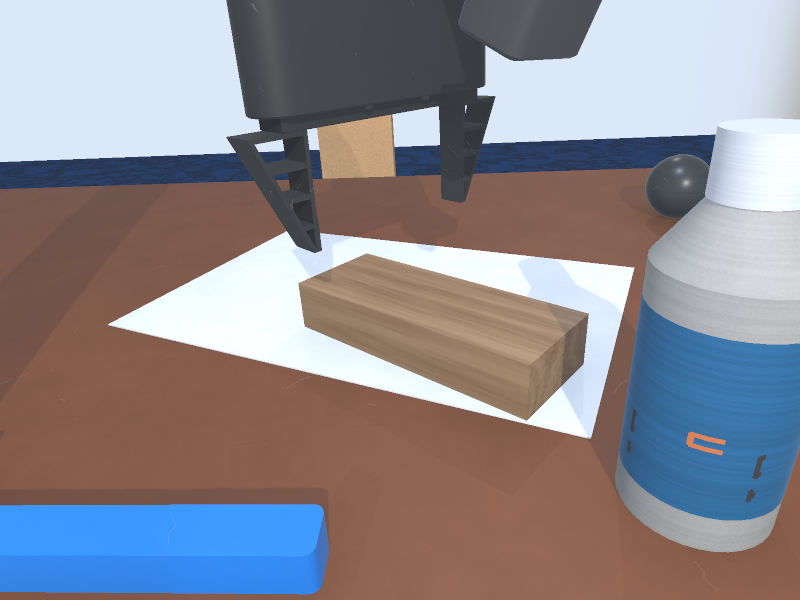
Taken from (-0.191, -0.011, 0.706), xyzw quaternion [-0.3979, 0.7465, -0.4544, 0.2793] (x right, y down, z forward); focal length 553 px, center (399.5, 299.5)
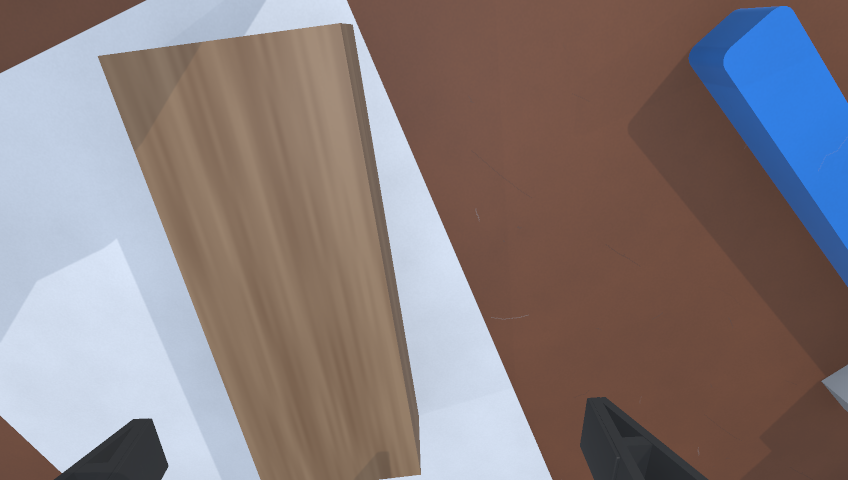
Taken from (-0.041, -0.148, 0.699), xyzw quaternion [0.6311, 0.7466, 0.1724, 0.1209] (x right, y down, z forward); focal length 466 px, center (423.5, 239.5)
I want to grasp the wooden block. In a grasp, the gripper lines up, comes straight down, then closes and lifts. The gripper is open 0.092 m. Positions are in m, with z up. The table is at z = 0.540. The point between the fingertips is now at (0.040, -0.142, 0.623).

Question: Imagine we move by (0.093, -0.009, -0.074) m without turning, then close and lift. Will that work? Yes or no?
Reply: No

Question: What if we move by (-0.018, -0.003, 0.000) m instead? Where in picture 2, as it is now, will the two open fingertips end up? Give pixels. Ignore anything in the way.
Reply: (141, 375) and (596, 354)

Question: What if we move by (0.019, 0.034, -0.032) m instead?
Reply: (332, 413) and (632, 399)
